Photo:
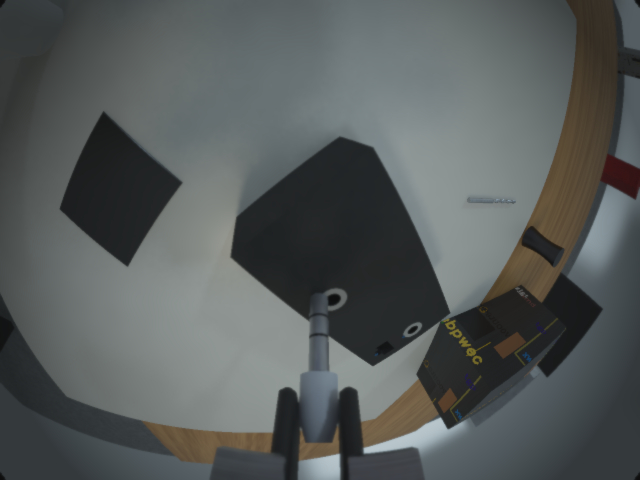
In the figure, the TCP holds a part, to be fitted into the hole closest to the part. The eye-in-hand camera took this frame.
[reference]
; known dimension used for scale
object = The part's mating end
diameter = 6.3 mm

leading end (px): (318, 296)
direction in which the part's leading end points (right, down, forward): [0.00, -0.67, 0.74]

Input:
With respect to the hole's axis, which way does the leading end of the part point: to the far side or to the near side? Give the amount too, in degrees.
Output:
near side, 8.6°

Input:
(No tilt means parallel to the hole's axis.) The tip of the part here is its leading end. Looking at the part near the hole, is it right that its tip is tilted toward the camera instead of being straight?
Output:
Yes

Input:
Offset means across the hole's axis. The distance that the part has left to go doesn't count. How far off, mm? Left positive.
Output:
4.3 mm
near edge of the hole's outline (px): (330, 294)
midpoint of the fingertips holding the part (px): (318, 401)
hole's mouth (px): (332, 300)
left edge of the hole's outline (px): (324, 303)
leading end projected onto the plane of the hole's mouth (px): (318, 294)

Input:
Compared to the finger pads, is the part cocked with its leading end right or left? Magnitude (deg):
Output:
0.0°
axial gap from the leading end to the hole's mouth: 0.9 mm
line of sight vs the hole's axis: 46.3°
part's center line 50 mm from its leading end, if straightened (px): (368, 427)

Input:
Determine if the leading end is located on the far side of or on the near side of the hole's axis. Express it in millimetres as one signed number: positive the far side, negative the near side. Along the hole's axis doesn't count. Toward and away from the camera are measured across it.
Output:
-5.4

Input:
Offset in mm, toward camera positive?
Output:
5.4 mm

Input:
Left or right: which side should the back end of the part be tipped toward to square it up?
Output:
Right

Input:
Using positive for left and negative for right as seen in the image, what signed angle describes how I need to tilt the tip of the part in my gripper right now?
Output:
16.4°
